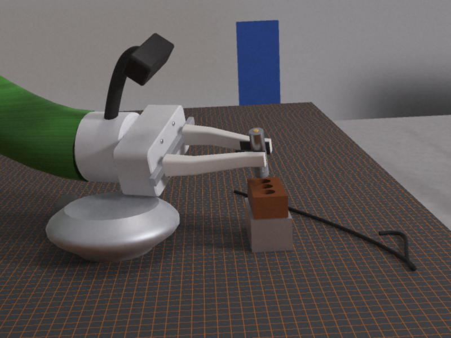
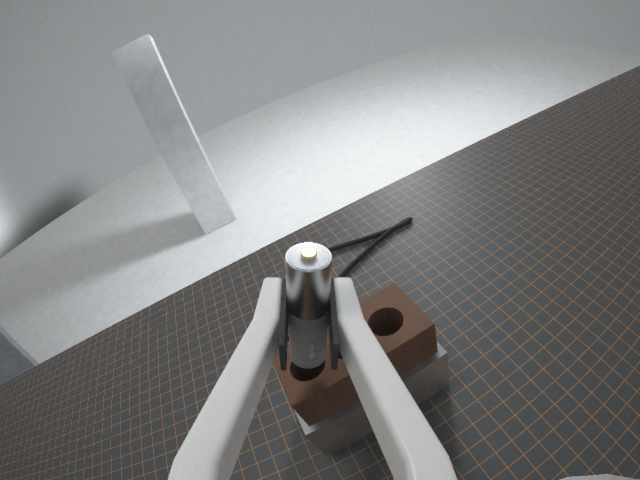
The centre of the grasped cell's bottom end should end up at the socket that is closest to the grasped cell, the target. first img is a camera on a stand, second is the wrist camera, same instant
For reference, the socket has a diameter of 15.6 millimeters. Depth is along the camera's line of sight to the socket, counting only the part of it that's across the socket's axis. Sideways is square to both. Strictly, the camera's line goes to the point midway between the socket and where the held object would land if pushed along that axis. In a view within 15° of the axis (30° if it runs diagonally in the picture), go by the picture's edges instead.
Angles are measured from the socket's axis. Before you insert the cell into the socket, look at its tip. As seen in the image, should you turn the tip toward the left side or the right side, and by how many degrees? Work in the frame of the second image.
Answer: The right side, 17 degrees
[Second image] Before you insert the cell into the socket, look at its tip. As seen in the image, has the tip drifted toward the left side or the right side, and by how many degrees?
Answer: The left side, 17 degrees
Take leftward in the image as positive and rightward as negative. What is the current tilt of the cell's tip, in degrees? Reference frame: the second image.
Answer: 17°
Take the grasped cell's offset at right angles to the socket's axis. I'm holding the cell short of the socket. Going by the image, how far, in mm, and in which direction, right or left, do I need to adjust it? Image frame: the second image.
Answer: 3 mm, left
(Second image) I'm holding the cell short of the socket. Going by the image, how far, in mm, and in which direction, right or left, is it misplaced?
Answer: 3 mm, right
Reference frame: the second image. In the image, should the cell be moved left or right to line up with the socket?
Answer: Left
